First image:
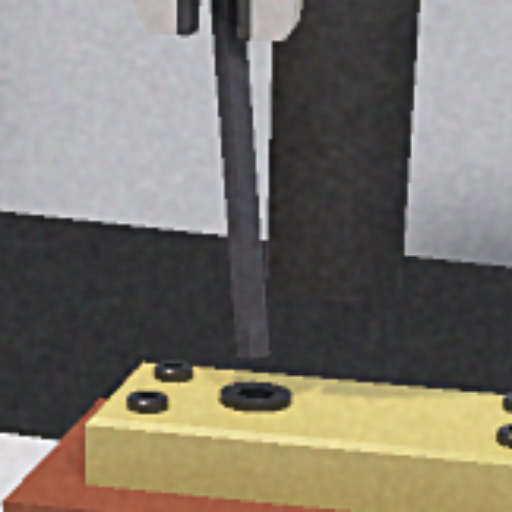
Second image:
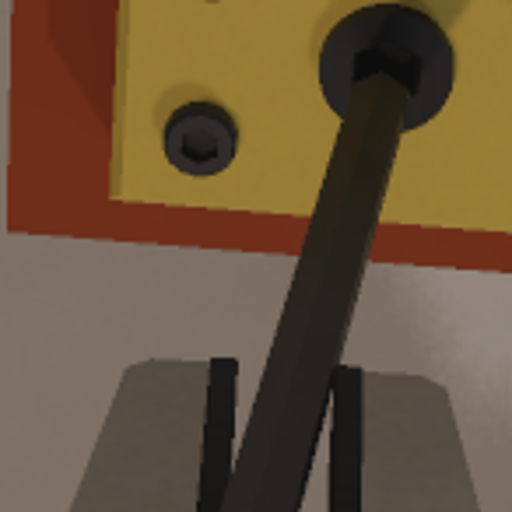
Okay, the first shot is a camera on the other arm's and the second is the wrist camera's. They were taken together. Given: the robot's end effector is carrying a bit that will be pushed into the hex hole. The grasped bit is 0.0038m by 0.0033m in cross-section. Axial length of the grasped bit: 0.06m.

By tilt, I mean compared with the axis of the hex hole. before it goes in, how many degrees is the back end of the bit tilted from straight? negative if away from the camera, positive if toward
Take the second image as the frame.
+5°

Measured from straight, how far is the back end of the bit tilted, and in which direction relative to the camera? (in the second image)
5°, toward the camera

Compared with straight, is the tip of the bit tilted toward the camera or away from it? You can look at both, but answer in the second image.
The tip is tilted 5° away from the camera.

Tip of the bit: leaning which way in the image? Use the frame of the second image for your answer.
Right
